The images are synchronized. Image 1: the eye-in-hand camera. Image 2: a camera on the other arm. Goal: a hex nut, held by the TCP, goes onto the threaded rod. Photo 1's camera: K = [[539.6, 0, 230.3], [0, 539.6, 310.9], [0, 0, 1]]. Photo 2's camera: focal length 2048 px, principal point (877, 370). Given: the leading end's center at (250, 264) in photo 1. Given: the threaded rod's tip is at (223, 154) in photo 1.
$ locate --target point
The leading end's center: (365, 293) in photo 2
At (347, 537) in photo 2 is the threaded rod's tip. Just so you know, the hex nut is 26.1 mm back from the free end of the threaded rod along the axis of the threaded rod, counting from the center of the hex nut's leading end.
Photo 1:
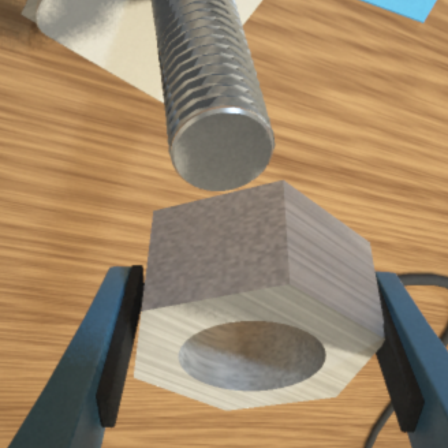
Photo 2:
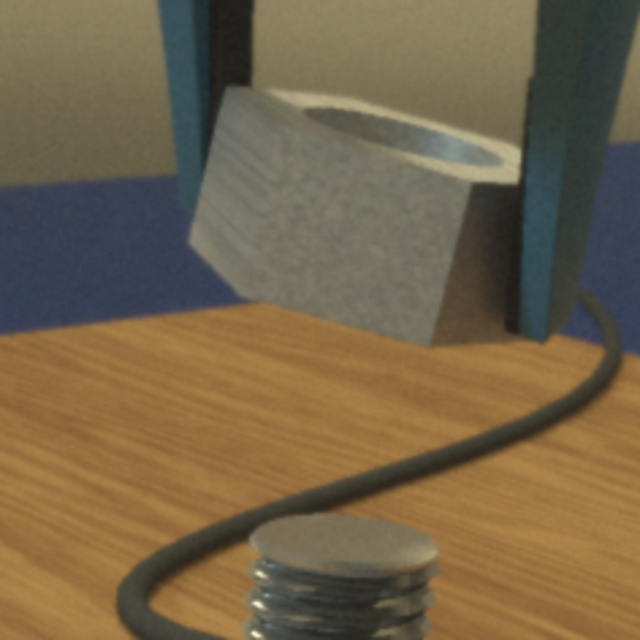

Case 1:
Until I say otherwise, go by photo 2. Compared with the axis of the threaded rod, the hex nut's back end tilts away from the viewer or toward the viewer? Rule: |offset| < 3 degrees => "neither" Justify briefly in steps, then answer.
If it were straight, the hex nut would be seen about 81° from end-on
It's seen about 77° from end-on
Its back end leans 81 - 77 = 4° toward the viewer, so its leading end points away from the viewer
Final answer: Toward

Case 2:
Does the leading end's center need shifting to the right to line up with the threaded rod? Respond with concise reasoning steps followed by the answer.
Leading end at (365, 293), threaded rod at (347, 537)
Gap along the axis ≈ 26.1 mm
Pushed straight on, it lands at (339, 536)
Its miss has a component of 7.4 px to the left
Scale that way ≈ 9.75 px/mm
Offset = 7.4 / 9.75 = 0.8 mm
Final answer: Yes

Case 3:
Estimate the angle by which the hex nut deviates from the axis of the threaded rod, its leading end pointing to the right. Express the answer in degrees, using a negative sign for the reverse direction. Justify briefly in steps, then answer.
Leading end at (365, 293)
10 mm back along its center line: (388, 201)
If it were straight, that would be at (375, 198)
The difference has a component of 13.3 px to the right
At about 10.02 px/mm, that's 13.3 / 10.02 = 1.3 mm
Its back end leans asin(1.3 / 10) = 7° that way, so its leading end points to the left
Final answer: -7
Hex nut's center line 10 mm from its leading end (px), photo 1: (251, 318)
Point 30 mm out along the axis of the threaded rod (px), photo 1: (248, 285)
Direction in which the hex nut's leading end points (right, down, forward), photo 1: [0.01, -0.84, 0.55]
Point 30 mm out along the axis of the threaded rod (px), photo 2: (376, 258)
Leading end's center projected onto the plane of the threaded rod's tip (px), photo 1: (227, 154)
